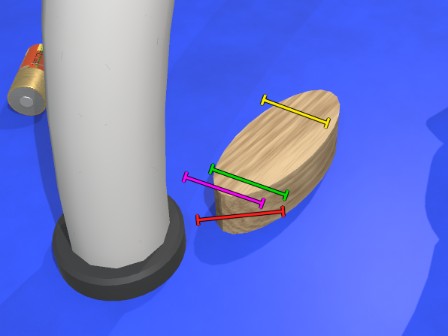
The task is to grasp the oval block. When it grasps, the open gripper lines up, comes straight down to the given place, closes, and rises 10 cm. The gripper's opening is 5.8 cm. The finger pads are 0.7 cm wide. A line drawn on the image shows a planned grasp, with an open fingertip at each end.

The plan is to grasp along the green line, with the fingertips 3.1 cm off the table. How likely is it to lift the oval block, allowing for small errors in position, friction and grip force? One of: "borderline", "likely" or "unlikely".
likely
